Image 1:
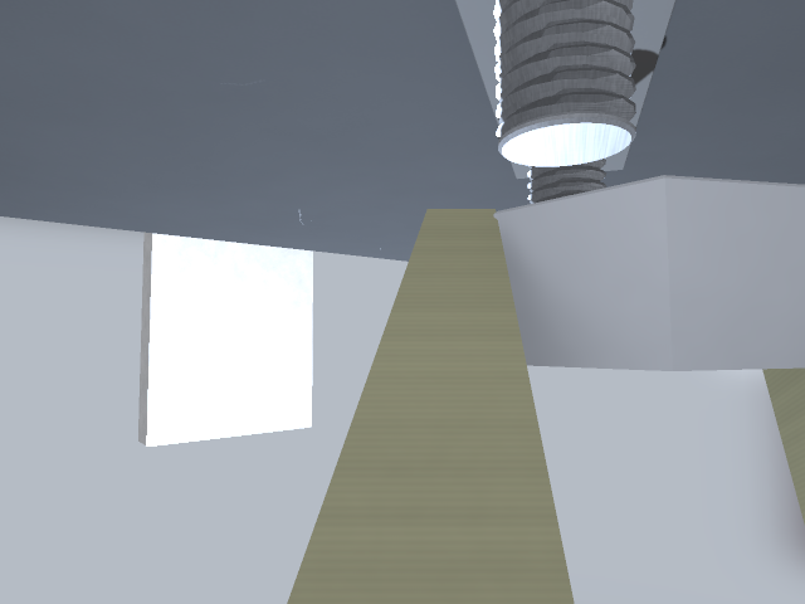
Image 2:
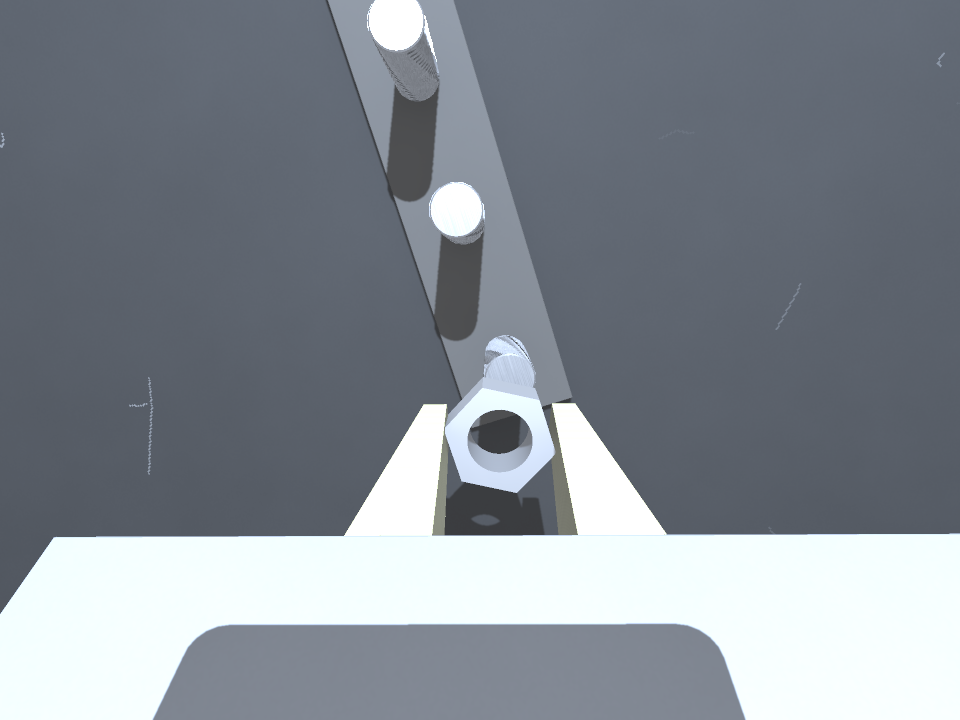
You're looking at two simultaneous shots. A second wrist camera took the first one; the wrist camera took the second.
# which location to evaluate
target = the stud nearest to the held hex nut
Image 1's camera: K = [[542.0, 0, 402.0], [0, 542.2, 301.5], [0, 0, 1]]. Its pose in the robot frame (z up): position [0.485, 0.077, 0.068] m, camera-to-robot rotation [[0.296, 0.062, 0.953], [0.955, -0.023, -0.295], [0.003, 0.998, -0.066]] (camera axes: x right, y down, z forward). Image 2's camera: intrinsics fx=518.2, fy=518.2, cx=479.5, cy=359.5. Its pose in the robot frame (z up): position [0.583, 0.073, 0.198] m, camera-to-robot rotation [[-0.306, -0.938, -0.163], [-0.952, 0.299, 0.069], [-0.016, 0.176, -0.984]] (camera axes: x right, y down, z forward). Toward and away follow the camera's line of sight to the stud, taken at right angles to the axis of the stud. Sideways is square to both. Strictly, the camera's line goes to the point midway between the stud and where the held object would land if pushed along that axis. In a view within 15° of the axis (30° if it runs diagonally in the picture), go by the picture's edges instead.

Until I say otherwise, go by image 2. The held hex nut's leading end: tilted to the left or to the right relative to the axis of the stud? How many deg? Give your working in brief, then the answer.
Leading end at (499, 425)
10 mm back along its center line: (499, 436)
If it were straight, that would be at (499, 436)
The difference has a component of 0.2 px to the left
At about 3.79 px/mm, that's 0.2 / 3.79 = 0.1 mm
Its tail end leans asin(0.1 / 10) = 1° that way, so its leading end points to the right
Answer: right, 1°
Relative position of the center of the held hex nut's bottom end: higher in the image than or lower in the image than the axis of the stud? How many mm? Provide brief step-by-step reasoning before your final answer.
Leading end at (499, 425), stud at (510, 379)
Gap along the axis ≈ 10.8 mm
Pushed straight on, it lands at (498, 414)
Its miss has a component of 35.8 px toward the bottom of the picture
Scale that way ≈ 3.22 px/mm
Offset = 35.8 / 3.22 = 11.1 mm
Answer: lower, 11.1 mm
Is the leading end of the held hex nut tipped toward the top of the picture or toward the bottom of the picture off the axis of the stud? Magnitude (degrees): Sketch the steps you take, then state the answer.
Leading end at (499, 425)
10 mm back along its center line: (499, 436)
If it were straight, that would be at (499, 436)
The difference has a component of 0.1 px toward the top of the picture
At about 3.63 px/mm, that's 0.1 / 3.63 = 0.0 mm
Its tail end leans asin(0.0 / 10) = 0° that way
Answer: 0°
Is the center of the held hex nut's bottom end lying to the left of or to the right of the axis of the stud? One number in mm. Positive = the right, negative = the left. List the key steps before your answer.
Leading end at (499, 425), stud at (510, 379)
Gap along the axis ≈ 10.8 mm
Pushed straight on, it lands at (498, 414)
Its miss has a component of 11.4 px to the left
Scale that way ≈ 3.32 px/mm
Offset = 11.4 / 3.32 = 3.4 mm
Answer: -3.4
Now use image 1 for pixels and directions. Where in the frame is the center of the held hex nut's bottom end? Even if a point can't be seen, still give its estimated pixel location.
(639, 217)
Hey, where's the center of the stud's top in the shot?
(564, 147)
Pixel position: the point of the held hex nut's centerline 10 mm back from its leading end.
(642, 322)
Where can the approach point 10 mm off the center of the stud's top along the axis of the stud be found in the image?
(566, 231)
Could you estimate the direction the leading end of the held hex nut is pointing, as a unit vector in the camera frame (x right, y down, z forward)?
[-0.01, -1.00, 0.06]
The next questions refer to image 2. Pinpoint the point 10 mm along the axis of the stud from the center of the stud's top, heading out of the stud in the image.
(511, 386)
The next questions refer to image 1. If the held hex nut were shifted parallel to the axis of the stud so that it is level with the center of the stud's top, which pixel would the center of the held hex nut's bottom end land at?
(635, 107)
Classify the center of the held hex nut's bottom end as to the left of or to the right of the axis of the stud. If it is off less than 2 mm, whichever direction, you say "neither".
right
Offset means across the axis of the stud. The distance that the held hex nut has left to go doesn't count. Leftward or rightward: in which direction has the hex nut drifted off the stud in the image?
Rightward
